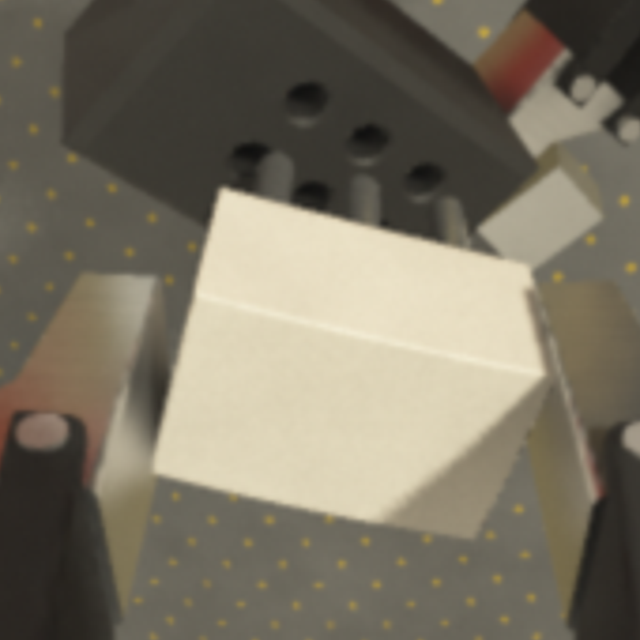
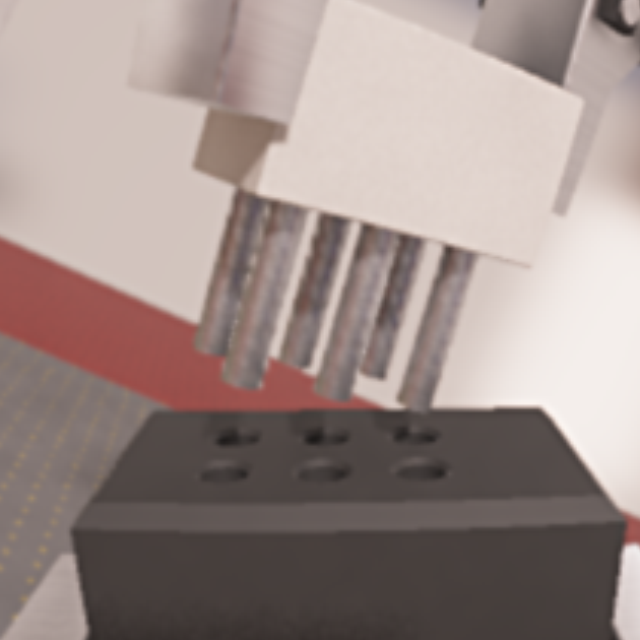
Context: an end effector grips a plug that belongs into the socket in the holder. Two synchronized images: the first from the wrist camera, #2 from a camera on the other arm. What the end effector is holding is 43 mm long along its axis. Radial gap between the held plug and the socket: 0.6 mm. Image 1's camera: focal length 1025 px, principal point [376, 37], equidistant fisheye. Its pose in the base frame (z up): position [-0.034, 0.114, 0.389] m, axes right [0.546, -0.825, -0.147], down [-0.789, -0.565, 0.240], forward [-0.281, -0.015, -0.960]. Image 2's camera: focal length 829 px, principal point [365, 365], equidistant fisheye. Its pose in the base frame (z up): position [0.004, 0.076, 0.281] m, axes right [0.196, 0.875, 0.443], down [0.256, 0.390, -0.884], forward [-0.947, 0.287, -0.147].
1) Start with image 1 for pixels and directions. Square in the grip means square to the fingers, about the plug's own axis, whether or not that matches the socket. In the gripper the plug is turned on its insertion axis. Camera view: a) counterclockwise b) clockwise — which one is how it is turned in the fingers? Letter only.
b
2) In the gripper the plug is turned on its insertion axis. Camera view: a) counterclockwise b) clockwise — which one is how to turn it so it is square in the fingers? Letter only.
a
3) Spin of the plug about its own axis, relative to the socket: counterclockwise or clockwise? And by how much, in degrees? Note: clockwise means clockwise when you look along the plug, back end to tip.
Counterclockwise, 26°
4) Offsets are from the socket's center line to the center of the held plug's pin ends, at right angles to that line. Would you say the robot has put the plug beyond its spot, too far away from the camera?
Yes
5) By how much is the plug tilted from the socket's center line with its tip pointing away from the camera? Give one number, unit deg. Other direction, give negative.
13
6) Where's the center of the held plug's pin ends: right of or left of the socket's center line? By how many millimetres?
Left, 1.5 mm
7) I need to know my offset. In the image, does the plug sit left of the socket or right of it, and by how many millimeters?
Left of it, 1.5 mm
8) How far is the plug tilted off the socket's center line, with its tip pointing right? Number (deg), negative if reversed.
10
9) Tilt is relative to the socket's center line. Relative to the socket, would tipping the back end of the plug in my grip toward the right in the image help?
Yes
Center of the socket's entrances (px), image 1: [340, 173]
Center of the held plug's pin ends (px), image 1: [349, 227]
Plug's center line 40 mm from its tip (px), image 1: [346, 412]
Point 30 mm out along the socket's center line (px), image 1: [394, 314]
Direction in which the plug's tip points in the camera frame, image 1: [-0.02, -0.33, 0.95]
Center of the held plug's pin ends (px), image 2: [312, 378]
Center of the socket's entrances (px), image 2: [323, 452]
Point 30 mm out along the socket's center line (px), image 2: [318, 215]
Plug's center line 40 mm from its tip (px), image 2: [401, 71]
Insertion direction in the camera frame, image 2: [0.01, 0.96, 0.26]
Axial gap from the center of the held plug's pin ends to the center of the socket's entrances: 9.2 mm
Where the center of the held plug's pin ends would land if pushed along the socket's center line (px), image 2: [314, 445]
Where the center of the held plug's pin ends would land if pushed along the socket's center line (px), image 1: [335, 188]
